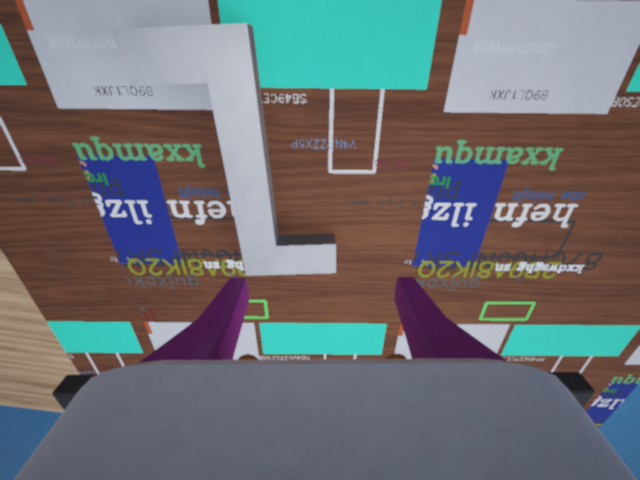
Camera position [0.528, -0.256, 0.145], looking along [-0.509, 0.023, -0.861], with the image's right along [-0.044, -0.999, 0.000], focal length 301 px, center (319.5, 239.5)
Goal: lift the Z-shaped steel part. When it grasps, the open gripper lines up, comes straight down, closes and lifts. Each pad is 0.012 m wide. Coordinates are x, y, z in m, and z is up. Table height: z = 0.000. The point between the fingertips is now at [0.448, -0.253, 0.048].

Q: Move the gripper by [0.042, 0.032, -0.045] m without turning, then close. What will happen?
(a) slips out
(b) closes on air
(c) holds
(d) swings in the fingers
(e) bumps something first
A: c
